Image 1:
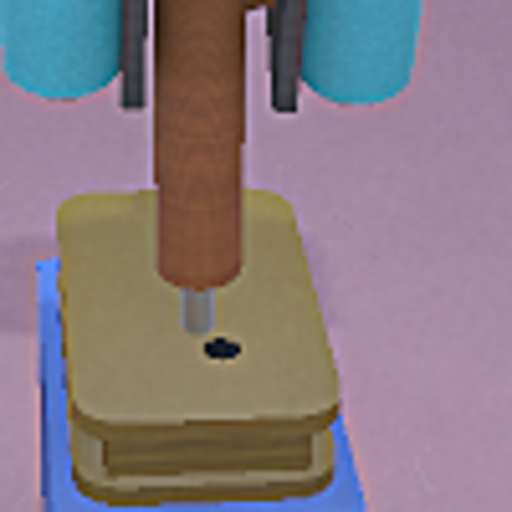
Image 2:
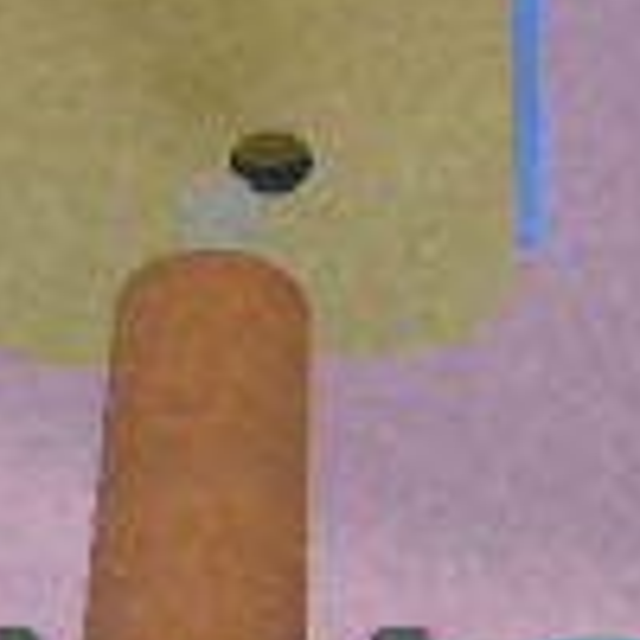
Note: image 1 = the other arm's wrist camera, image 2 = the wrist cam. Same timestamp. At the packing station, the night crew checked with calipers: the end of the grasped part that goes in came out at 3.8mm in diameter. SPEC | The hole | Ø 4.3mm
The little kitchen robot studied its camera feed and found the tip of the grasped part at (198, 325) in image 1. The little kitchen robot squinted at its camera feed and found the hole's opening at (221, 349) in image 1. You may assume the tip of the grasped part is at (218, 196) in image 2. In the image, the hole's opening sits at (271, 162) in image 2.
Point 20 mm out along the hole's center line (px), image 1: (227, 198)
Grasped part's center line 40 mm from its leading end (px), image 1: (199, 23)
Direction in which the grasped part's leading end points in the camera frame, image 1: [0.00, 0.78, 0.63]
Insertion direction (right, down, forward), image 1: [-0.03, 0.84, 0.54]
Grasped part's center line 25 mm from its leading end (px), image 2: (198, 561)
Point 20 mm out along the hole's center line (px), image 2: (274, 405)
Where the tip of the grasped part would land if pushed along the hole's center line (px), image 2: (219, 161)
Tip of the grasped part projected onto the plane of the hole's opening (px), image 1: (198, 348)
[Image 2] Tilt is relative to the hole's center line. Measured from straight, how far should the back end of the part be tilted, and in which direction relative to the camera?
6°, toward the camera
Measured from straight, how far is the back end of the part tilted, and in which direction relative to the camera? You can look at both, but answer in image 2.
6°, away from the camera
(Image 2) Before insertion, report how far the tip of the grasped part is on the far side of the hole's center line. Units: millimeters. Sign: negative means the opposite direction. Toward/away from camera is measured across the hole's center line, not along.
0
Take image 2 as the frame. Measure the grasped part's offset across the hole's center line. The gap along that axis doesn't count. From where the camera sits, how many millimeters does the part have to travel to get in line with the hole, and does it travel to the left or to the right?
3 mm, to the right
